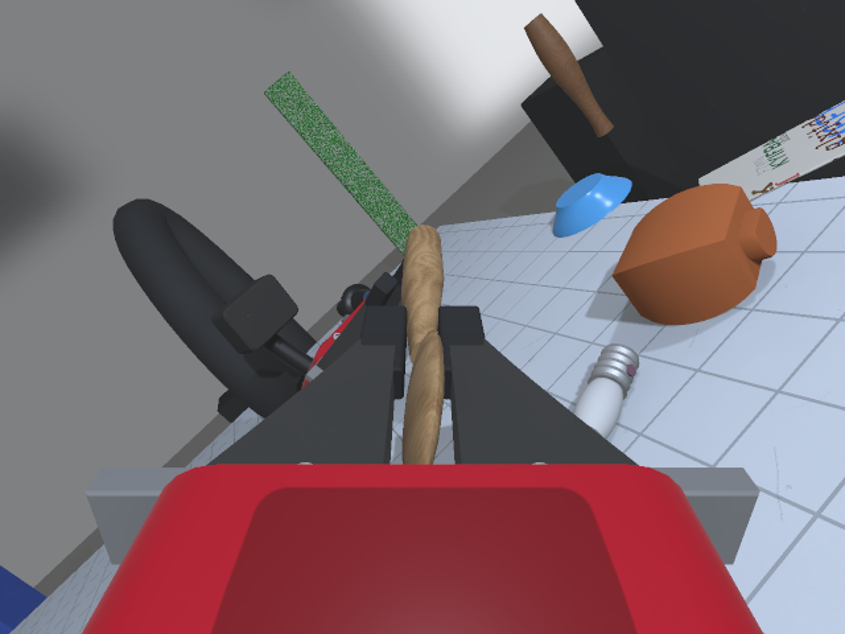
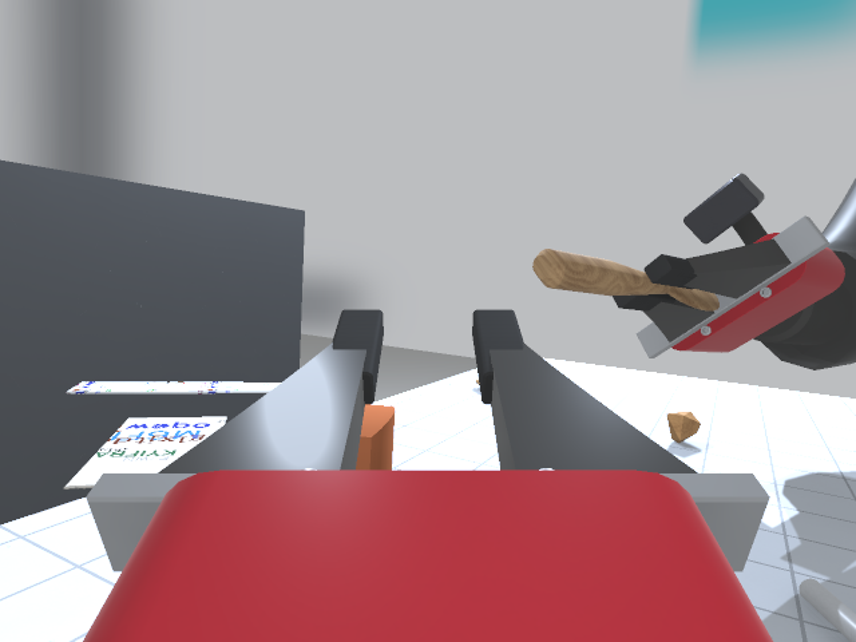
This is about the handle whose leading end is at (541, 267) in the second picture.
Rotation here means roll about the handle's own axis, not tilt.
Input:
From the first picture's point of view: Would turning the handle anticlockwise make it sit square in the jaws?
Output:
Yes

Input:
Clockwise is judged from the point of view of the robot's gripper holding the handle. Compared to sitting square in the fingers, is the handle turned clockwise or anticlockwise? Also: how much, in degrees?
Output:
Clockwise, 13 degrees
